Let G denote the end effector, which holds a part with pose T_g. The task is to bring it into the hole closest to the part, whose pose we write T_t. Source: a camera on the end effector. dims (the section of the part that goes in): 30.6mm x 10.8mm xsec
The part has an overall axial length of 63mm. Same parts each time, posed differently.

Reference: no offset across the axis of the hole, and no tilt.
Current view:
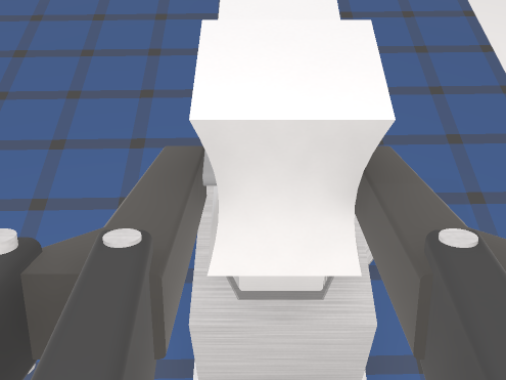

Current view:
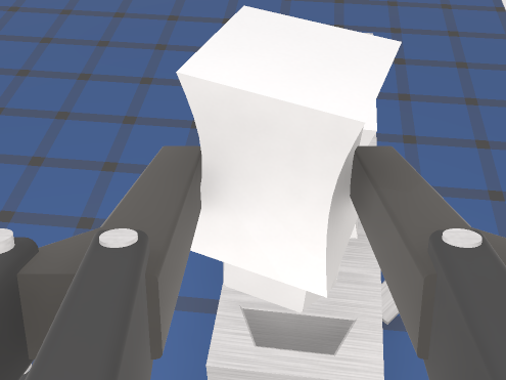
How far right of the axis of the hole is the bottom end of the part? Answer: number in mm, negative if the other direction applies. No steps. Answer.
-8
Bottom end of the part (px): (269, 284)
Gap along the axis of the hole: 19 mm

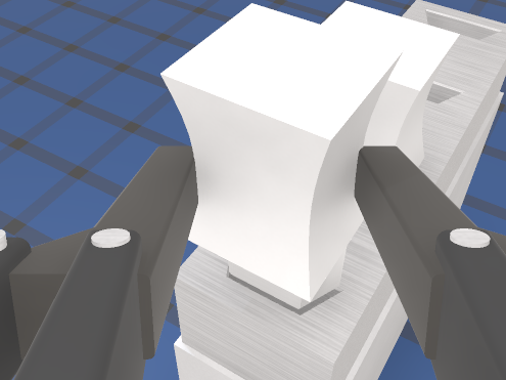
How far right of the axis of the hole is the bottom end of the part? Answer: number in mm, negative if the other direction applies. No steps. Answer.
0
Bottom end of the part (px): (274, 276)
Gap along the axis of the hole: 1 mm

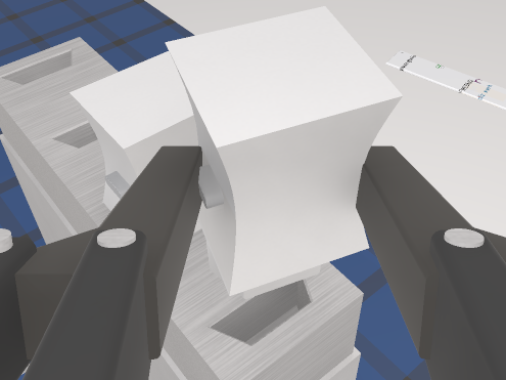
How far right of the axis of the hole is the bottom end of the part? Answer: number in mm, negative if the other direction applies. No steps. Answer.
+2
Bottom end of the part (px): (274, 270)
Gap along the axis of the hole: 15 mm

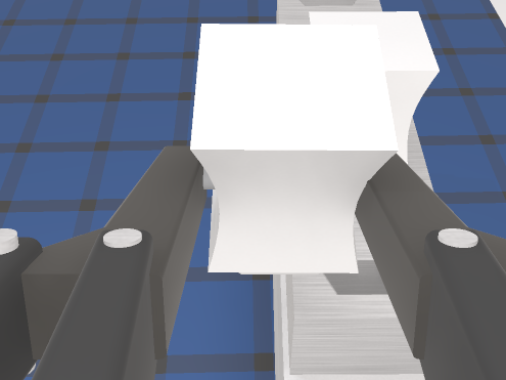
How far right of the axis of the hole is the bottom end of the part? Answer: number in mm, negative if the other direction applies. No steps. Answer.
-25
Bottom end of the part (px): (278, 256)
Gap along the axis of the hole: 11 mm

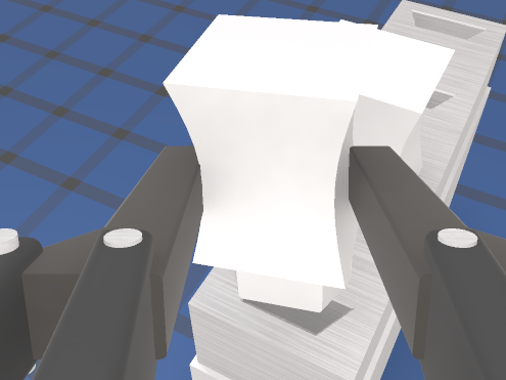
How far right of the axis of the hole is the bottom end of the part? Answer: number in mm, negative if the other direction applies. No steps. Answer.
-1
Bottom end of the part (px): (285, 289)
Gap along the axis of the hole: 8 mm
